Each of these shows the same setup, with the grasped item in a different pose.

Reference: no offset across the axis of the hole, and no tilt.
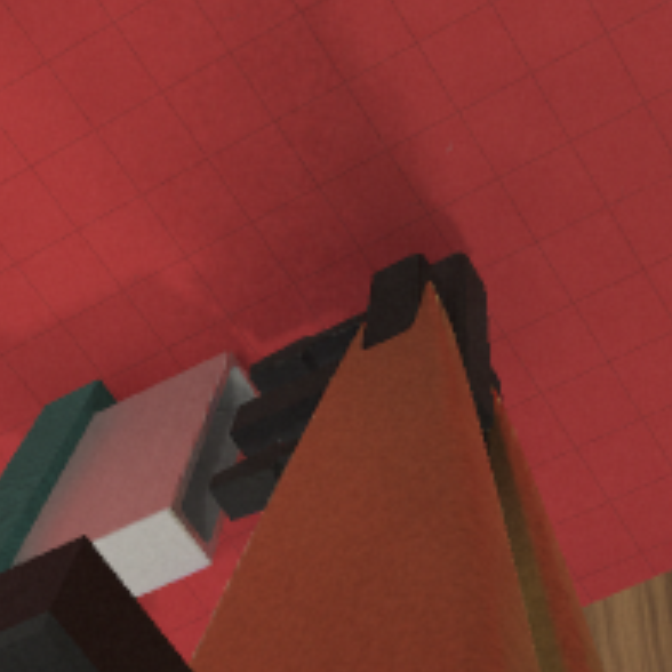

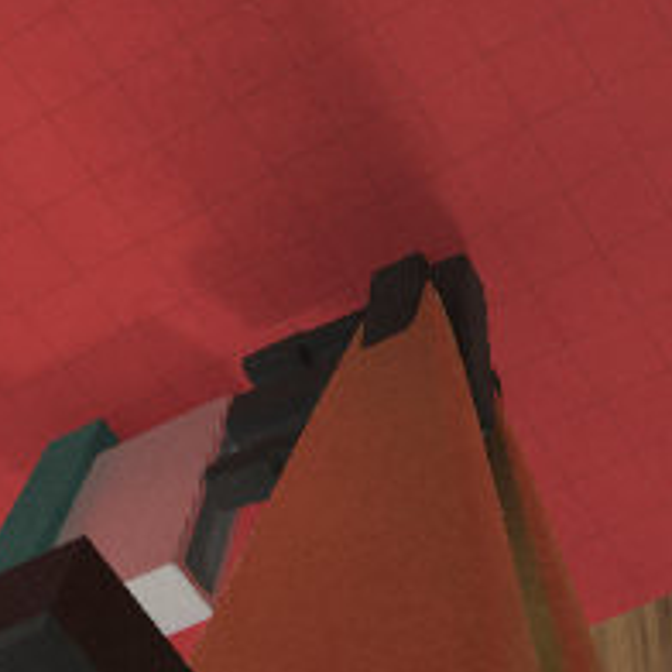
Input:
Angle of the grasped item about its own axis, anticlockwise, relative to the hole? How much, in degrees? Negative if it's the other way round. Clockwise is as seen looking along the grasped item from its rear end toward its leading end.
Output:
-1
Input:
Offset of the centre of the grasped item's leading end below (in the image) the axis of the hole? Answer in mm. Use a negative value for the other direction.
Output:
-8.5
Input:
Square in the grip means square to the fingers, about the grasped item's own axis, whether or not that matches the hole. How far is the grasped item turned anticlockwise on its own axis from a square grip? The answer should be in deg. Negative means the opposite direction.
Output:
0
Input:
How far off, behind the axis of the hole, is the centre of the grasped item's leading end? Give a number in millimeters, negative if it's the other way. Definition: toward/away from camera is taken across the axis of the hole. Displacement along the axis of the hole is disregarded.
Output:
-6.3

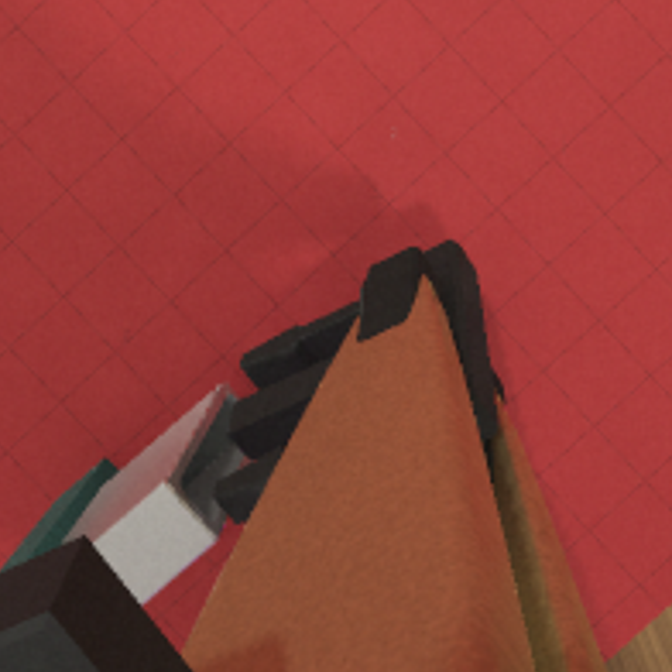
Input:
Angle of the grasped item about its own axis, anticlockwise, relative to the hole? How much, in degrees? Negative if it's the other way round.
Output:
19
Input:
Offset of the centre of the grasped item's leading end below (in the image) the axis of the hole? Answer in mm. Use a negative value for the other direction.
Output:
-0.3
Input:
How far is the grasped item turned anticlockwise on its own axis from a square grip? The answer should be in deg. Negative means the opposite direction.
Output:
8
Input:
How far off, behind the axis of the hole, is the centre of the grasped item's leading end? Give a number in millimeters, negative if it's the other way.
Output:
0.3

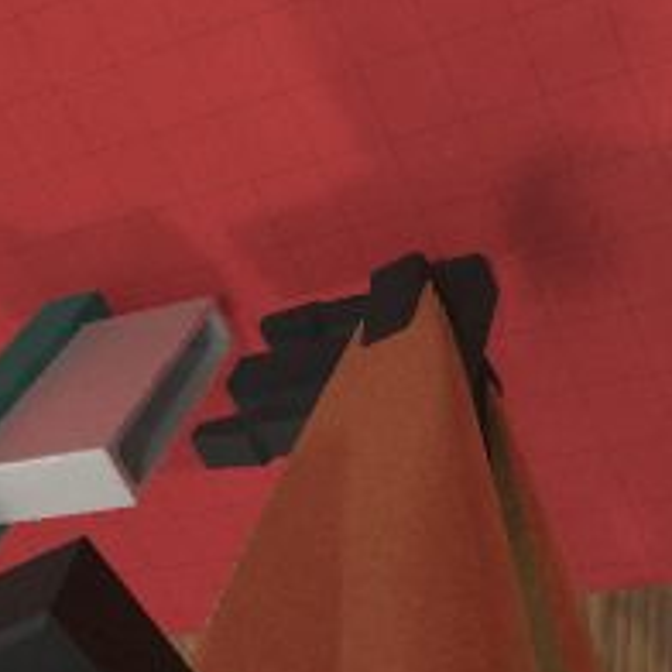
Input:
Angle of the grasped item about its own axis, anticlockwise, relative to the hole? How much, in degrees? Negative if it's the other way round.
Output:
0
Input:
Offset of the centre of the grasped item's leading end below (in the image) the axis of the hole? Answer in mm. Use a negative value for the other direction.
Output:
1.1
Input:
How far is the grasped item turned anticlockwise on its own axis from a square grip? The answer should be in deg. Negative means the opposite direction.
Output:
-1
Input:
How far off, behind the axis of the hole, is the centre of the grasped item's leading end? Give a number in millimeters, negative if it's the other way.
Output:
2.6

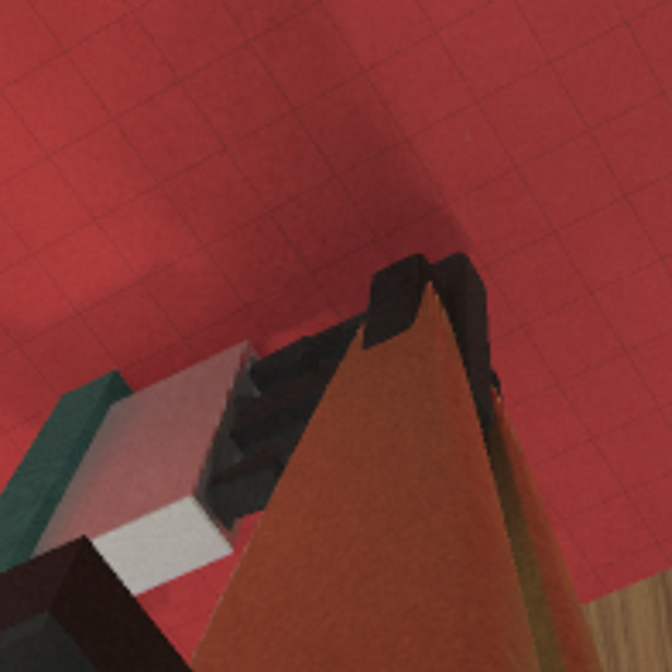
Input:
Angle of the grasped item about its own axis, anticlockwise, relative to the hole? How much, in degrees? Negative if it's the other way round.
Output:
0
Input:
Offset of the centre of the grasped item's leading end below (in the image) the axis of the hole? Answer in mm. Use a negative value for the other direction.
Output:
0.2
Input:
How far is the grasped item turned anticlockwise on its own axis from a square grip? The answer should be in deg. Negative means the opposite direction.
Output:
0
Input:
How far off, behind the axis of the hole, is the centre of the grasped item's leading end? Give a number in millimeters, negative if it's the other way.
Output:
-0.4

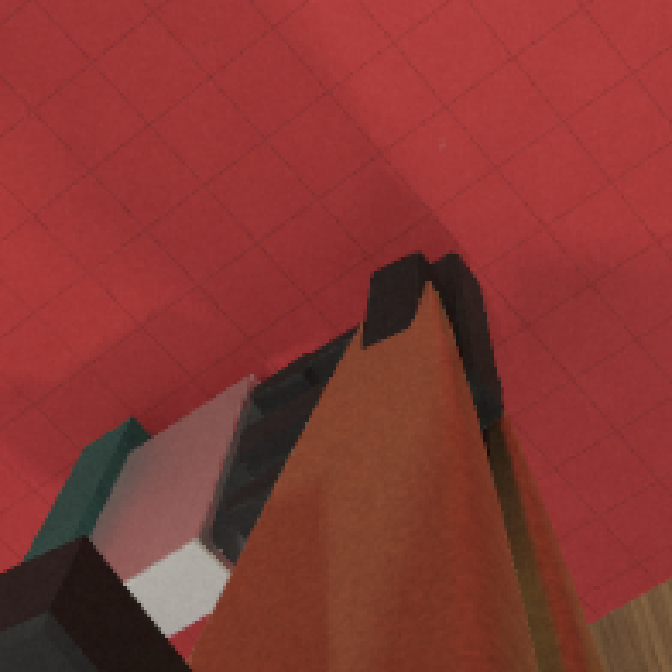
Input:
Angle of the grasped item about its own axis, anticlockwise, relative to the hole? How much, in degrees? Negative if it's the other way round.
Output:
0
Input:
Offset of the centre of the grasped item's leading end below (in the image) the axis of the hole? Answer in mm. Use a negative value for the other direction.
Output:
-1.4
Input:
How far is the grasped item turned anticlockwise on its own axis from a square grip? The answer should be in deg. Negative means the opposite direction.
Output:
0
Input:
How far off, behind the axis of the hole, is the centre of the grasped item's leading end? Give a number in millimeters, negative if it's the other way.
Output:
-1.8

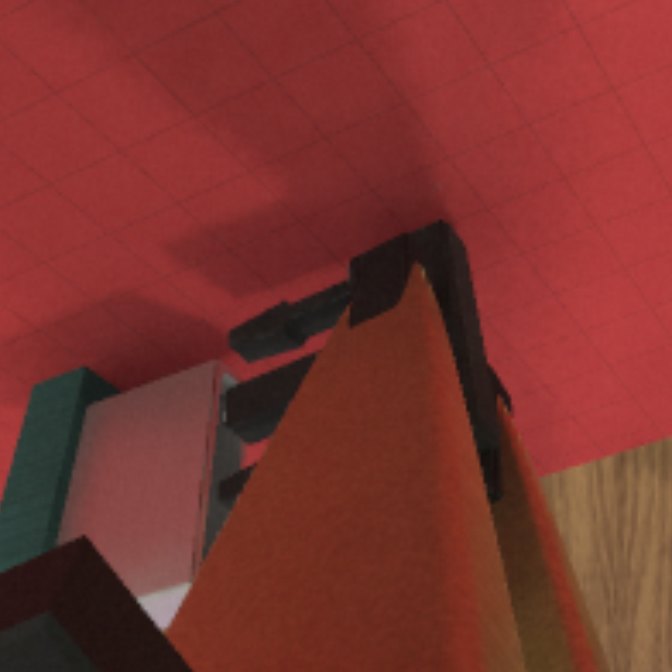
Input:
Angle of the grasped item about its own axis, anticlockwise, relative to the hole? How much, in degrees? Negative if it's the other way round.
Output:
-1
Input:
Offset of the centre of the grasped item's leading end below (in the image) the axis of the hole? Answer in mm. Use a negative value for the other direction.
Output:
-8.0
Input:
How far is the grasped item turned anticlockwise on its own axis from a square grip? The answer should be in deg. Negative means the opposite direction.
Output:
21
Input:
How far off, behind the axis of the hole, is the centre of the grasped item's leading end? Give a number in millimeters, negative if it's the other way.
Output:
-7.8
